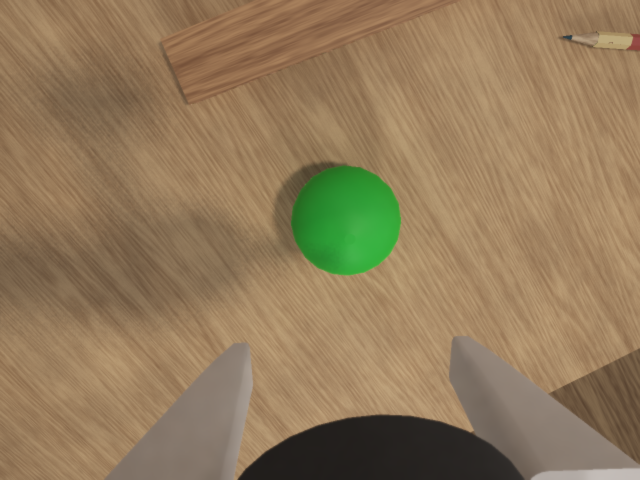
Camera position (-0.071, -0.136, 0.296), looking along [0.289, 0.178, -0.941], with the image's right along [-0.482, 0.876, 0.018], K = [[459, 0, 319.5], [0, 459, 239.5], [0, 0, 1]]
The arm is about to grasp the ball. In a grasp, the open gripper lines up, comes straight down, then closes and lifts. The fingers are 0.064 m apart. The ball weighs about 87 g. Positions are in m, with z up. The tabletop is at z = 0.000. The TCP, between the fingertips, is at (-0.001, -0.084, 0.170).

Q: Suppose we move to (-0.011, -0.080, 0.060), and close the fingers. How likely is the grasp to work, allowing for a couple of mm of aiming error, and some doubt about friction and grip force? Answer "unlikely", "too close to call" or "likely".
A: unlikely
